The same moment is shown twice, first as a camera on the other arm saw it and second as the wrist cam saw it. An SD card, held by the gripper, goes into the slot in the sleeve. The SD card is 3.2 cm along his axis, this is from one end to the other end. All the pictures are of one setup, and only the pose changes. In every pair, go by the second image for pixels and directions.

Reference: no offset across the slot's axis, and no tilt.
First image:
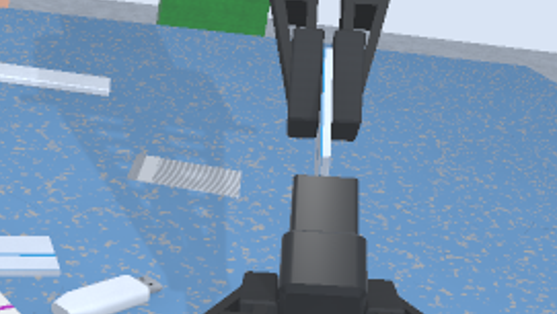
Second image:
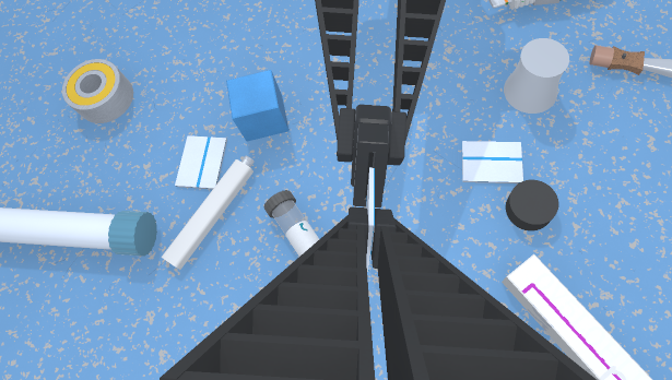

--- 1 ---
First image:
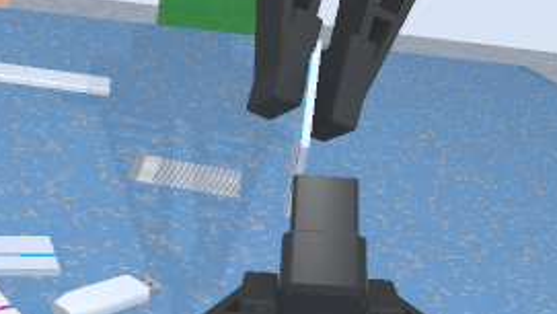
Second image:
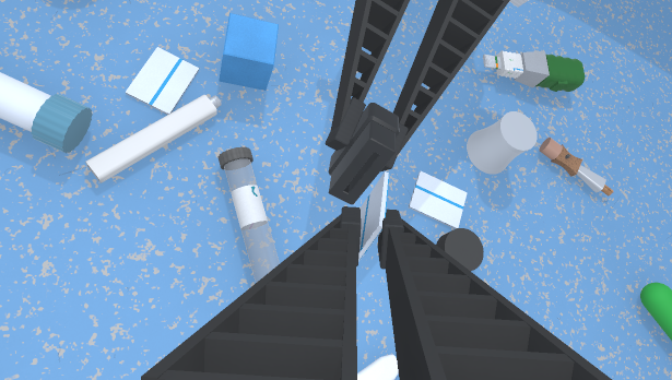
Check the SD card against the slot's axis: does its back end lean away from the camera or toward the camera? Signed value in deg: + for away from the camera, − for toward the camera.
-2

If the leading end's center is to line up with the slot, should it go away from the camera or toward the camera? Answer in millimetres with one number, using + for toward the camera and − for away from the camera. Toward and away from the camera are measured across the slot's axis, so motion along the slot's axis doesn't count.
1.4

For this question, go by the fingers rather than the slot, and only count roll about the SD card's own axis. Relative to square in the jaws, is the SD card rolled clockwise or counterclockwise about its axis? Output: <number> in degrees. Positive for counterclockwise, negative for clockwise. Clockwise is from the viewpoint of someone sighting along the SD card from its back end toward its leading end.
-23

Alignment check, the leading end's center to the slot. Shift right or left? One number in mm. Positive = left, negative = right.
5.5

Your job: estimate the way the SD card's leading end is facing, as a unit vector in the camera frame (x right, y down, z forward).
[0.11, -0.58, 0.80]
